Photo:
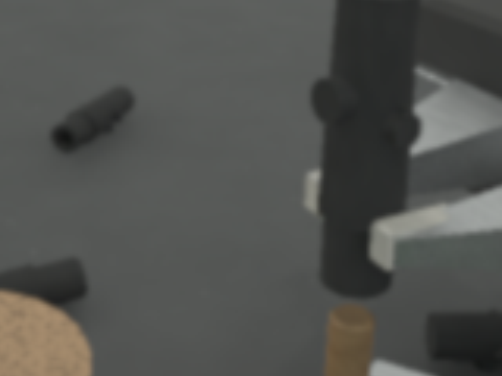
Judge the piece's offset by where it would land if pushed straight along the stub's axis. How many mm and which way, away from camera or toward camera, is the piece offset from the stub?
3.9 mm away from the camera.
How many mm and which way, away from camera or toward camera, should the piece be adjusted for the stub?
3.9 mm toward the camera.
